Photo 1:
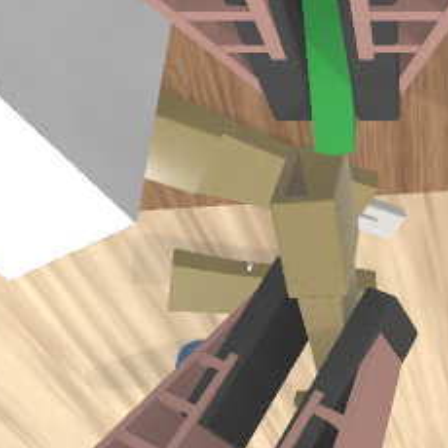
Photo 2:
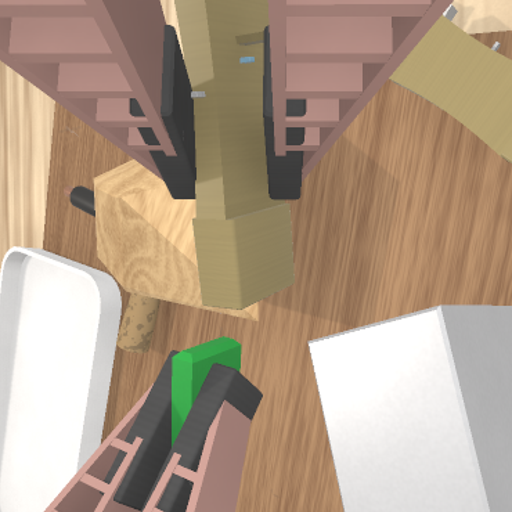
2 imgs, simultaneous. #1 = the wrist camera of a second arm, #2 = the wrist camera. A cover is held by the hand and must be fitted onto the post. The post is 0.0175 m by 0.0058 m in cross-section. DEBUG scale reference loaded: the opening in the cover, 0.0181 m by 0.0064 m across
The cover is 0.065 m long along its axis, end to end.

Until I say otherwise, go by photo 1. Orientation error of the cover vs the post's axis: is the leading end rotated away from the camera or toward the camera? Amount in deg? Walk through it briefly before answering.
Leading end at (309, 171)
30 mm back along its center line: (334, 312)
If it were straight, that would be at (321, 303)
The difference has a component of 11.6 px toward the camera
At about 3.38 px/mm, that's 11.6 / 3.38 = 3.4 mm
Its tail end leans asin(3.4 / 30) = 7° that way, so its leading end points away from the camera
Answer: Away, 7°
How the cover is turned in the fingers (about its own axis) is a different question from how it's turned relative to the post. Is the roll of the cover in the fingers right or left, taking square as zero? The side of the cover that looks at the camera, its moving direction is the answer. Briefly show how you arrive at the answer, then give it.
Across its leading end, its midline runs from (279, 173) to (340, 169)
Square in the fingers, that would run from (286, 166) to (334, 176)
So it's rolled about 31° right
Answer: Right
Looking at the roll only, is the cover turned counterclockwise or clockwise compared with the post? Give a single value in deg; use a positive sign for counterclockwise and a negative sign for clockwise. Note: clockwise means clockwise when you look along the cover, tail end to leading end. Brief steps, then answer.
Across its leading end, its midline runs from (279, 173) to (340, 169)
Matched to the post, that would run from (279, 173) to (340, 168)
So it's rolled about 2° counterclockwise
Answer: 2
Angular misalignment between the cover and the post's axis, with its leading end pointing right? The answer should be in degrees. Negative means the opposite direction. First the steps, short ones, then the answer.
Leading end at (309, 171)
30 mm back along its center line: (334, 312)
If it were straight, that would be at (321, 303)
The difference has a component of 12.3 px right
At about 5.19 px/mm, that's 12.3 / 5.19 = 2.4 mm
Its tail end leans asin(2.4 / 30) = 5° that way, so its leading end points left
Answer: -5
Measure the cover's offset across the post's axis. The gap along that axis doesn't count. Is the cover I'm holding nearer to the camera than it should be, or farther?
It's farther than it should be.
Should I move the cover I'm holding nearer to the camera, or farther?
I should move it nearer.
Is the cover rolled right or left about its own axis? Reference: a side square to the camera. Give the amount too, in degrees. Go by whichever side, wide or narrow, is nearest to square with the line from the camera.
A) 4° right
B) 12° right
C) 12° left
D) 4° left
C
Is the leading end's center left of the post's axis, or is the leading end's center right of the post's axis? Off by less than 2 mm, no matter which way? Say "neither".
Left
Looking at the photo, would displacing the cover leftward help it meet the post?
No
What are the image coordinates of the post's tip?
(339, 130)
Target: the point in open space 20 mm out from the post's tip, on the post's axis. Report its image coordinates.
(345, 234)
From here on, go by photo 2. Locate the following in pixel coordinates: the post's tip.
(208, 344)
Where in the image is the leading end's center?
(250, 294)
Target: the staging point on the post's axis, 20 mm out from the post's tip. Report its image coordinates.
(210, 257)
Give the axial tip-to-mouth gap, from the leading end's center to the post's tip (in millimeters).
11.7 mm
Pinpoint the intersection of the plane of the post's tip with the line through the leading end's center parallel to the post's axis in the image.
(248, 343)
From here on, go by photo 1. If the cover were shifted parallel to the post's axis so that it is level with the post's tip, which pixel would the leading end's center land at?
(304, 109)
